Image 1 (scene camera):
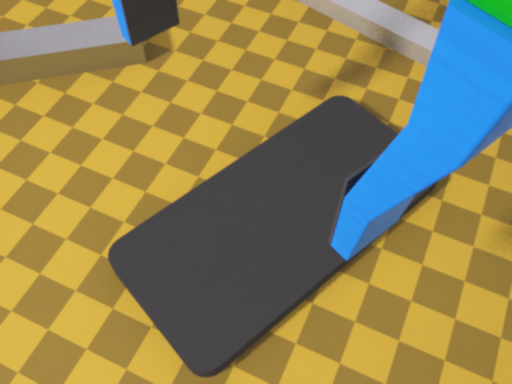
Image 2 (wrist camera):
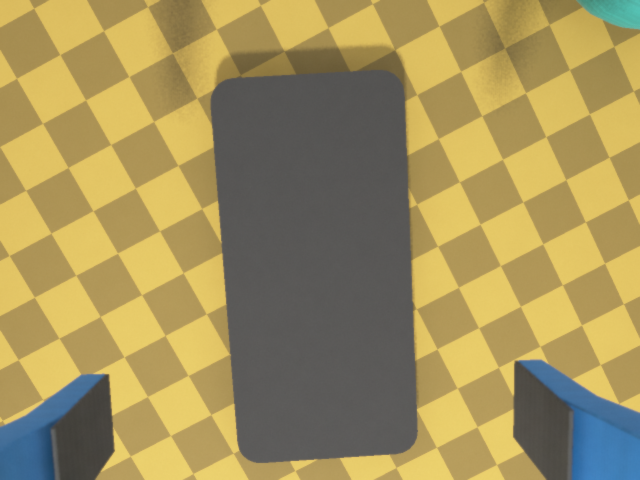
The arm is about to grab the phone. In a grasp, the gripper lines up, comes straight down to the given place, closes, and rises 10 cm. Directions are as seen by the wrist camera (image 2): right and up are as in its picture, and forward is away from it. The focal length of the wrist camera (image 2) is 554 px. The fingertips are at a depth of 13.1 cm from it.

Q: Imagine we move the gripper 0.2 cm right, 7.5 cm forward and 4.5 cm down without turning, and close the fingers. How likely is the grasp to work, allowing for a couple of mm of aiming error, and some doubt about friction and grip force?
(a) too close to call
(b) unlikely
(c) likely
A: a
